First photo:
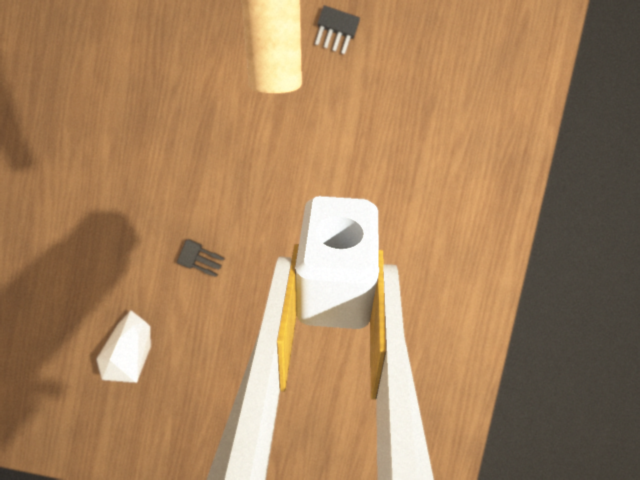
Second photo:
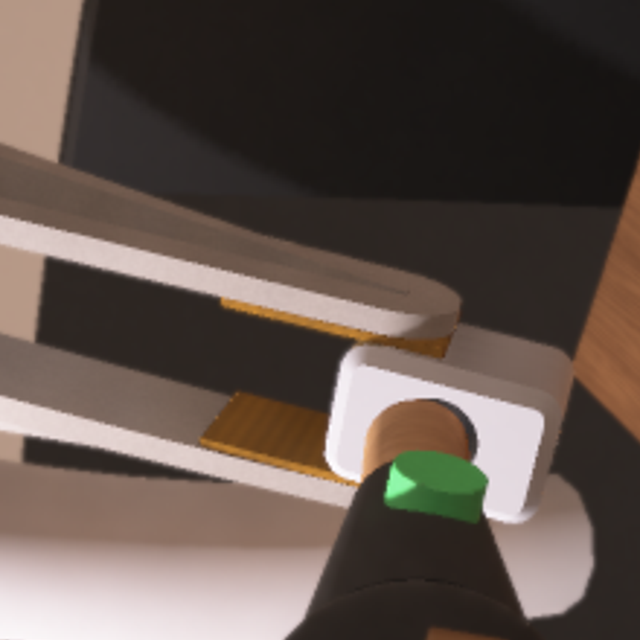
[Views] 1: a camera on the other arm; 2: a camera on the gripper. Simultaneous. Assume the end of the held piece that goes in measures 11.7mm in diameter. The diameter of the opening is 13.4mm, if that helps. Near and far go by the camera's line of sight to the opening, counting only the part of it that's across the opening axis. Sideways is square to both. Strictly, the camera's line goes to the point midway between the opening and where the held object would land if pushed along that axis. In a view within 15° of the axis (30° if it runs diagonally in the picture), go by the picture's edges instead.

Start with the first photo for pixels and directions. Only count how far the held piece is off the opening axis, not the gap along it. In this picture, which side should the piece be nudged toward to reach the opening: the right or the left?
It should be nudged toward the right.
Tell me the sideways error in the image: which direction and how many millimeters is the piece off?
Left, 16 mm
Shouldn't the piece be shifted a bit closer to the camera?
Yes
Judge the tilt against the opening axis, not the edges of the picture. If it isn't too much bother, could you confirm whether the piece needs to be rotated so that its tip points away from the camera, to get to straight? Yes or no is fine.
Yes
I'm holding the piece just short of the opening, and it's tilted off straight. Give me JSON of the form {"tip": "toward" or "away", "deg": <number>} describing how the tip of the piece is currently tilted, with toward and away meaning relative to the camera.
{"tip": "toward", "deg": 11}
